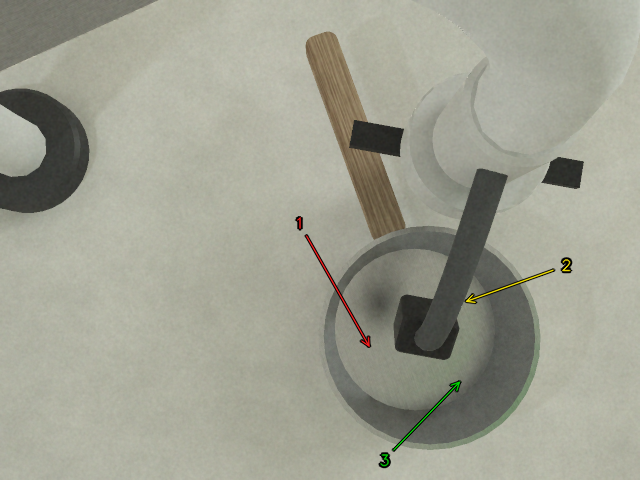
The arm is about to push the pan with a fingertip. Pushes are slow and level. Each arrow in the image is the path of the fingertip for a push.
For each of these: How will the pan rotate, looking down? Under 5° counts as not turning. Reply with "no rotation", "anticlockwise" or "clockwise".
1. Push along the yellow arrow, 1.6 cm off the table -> no rotation
